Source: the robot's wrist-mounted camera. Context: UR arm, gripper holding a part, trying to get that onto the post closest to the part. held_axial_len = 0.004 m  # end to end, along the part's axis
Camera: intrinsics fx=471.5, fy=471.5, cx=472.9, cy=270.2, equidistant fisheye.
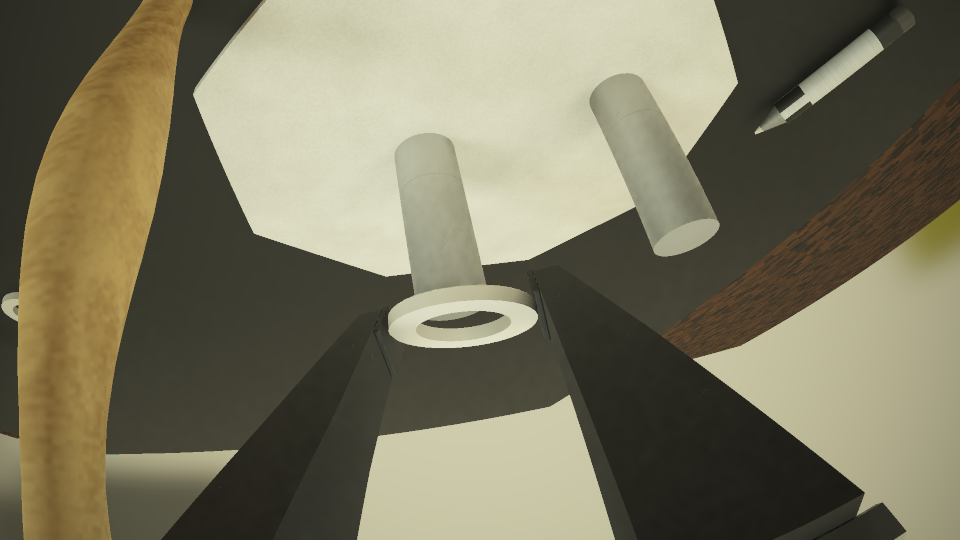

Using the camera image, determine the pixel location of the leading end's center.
[462, 313]
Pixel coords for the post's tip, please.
[453, 306]
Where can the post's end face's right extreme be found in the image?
[489, 299]
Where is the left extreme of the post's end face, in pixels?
[418, 314]
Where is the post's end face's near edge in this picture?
[450, 293]
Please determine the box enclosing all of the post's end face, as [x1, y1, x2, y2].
[417, 291, 489, 320]
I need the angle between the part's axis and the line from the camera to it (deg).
71
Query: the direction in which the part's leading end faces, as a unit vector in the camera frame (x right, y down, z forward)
[-0.10, -0.91, 0.41]
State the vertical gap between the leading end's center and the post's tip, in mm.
2
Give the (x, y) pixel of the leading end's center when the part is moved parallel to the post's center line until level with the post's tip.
[460, 306]
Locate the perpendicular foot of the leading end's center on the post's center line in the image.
[455, 313]
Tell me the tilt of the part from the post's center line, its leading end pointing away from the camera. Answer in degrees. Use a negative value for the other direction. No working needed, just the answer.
-1
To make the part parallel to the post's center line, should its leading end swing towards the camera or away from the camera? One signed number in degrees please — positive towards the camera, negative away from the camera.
-1
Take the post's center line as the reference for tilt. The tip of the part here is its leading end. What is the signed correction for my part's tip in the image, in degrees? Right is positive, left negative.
-6°
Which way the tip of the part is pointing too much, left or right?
It points too much to the right.
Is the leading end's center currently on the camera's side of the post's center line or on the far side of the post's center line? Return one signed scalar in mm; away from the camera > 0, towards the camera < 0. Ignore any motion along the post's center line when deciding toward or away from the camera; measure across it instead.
1
